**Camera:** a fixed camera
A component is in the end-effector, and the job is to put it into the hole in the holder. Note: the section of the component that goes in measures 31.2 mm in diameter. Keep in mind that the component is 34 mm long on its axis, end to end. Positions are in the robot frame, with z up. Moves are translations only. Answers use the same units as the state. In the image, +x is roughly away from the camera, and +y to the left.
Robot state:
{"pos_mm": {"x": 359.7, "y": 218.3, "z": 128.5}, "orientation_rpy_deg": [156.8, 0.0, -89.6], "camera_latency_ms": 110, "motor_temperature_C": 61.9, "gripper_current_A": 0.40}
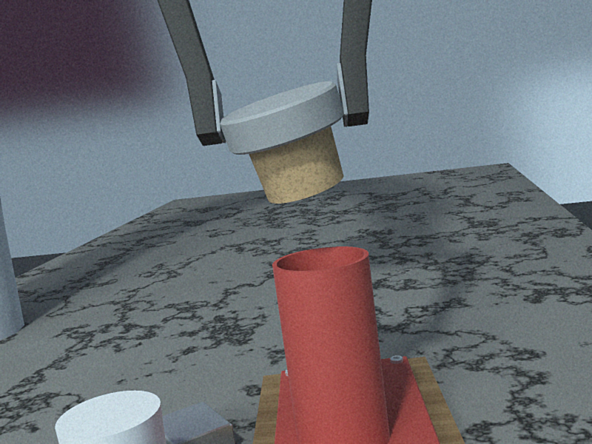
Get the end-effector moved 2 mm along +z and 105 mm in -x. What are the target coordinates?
{"x": 254.7, "y": 218.3, "z": 130.5}

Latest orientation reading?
[156.8, 0.0, -89.6]
